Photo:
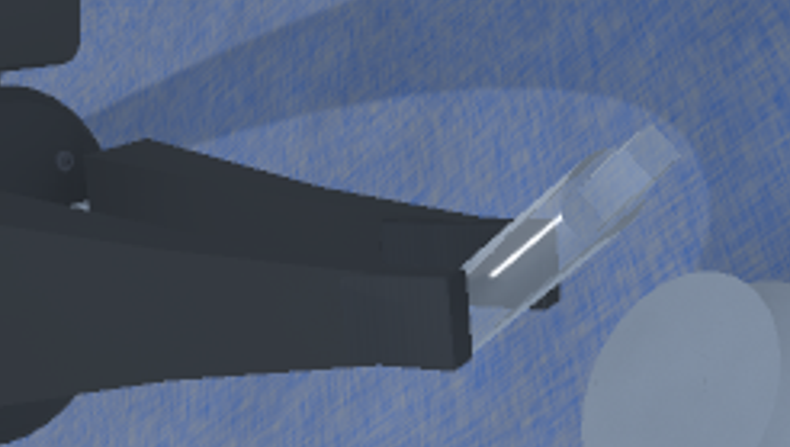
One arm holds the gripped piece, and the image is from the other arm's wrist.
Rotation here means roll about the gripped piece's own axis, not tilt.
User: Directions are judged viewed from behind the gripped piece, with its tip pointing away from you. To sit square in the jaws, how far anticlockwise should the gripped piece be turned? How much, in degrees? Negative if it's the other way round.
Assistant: 8
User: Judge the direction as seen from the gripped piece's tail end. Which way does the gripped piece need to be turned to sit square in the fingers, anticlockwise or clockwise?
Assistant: Anticlockwise
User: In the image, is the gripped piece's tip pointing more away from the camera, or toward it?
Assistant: Toward
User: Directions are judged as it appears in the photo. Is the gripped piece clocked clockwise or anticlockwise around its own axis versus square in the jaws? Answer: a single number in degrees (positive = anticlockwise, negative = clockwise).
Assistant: 8
